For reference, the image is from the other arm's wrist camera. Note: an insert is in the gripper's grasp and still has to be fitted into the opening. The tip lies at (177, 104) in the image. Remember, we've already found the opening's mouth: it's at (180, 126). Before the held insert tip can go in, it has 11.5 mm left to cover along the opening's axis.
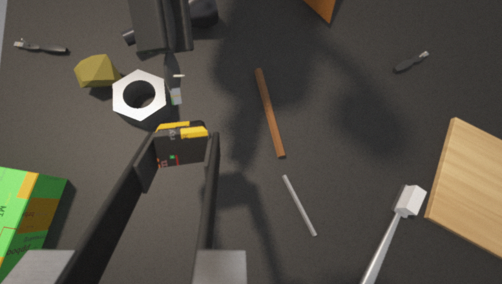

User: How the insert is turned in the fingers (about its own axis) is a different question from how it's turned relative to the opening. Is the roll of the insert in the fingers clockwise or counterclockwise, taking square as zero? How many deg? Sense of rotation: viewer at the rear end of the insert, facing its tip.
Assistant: Unclear from this view: probably between 24° clockwise and 27° counterclockwise. A closer look or another angle would help.
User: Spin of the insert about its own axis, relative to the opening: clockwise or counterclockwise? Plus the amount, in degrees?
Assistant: Unclear from this view: somewhere between 25° counterclockwise and 76° counterclockwise. I'd look again from closer, or from another side.
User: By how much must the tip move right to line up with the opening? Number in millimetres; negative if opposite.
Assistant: 0
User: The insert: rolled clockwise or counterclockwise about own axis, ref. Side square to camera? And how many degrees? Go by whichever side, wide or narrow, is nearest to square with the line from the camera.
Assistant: Unclear from this view: somewhere between 5° clockwise and 46° counterclockwise. I'd look again from closer, or from another side.
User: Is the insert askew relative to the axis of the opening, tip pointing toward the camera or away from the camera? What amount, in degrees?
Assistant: 0°
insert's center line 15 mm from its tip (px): (171, 69)
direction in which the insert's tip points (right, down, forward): [0.06, 0.94, 0.34]
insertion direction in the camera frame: [0.06, 0.94, 0.34]
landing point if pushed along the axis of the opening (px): (180, 128)
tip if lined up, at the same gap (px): (177, 103)
